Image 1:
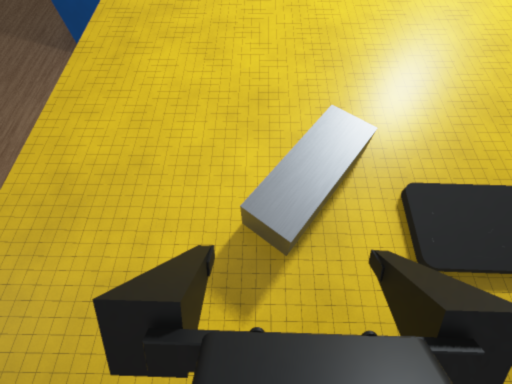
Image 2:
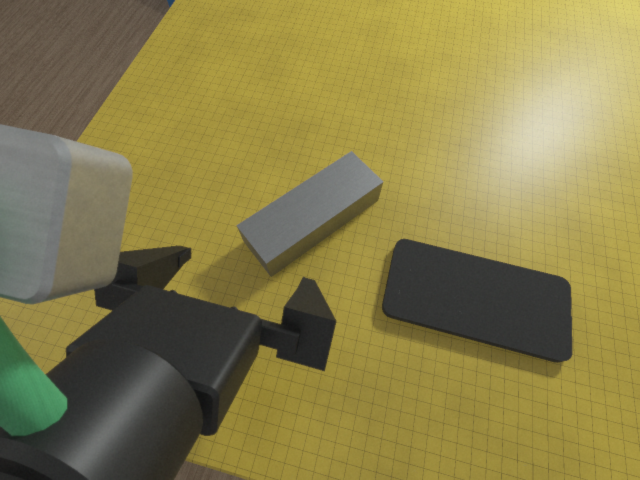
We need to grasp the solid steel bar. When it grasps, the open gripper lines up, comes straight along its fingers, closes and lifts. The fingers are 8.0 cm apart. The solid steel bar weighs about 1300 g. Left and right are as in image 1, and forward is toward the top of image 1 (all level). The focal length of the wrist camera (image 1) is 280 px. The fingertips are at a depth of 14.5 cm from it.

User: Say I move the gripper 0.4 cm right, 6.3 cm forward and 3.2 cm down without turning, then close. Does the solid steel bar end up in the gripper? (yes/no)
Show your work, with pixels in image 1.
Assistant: Open fingertips: (232, 181) and (342, 183)
Their height above the table: 3.3 cm
Way in: clear.
The fingers overlap it by 0.3 cm from their tips.
They meet a corner or a slope.
That's too steep for friction to hold.
Answer: no

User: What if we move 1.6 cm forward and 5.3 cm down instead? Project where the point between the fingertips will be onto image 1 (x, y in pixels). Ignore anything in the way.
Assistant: (282, 254)

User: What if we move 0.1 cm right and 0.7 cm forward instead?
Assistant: (292, 241)
